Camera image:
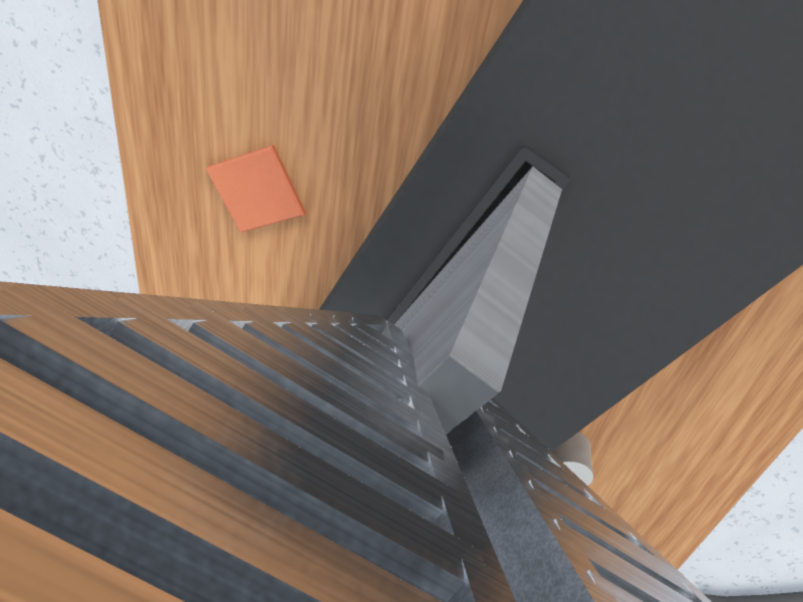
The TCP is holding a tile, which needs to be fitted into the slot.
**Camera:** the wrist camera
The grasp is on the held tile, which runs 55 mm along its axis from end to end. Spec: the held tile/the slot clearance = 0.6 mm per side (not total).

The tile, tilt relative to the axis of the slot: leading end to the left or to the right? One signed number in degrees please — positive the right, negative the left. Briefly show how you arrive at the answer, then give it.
Leading end at (460, 273)
30 mm back along its center line: (415, 361)
If it were straight, that would be at (439, 364)
The difference has a component of 24.2 px to the left
At about 5.84 px/mm, that's 24.2 / 5.84 = 4.1 mm
Its rear end leans asin(4.1 / 30) = 8° that way, so its leading end points to the right
Final answer: 8
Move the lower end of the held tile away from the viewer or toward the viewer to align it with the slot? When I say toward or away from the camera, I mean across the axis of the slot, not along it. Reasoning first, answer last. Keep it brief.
Leading end at (460, 273), slot at (465, 261)
Gap along the axis ≈ 18.2 mm
Pushed straight in, it lands at (469, 234)
Its miss has a component of 27.8 px toward the viewer
Scale that way ≈ 3.6 px/mm
Offset = 27.8 / 3.6 = 7.7 mm
Final answer: away
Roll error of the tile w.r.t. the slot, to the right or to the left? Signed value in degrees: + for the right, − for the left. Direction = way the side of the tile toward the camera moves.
1
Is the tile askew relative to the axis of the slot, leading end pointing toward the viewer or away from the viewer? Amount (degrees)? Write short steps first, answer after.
If it were straight, the tile would be seen about 32° from end-on
It's seen about 34° from end-on
Its rear end leans 34 - 32 = 2° away from the viewer, so its leading end points toward the viewer
Final answer: toward, 2°
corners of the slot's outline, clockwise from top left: (525, 161), (554, 181), (418, 340), (394, 325)
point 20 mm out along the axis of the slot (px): (455, 307)
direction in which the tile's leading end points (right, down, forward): [0.34, -0.54, 0.77]
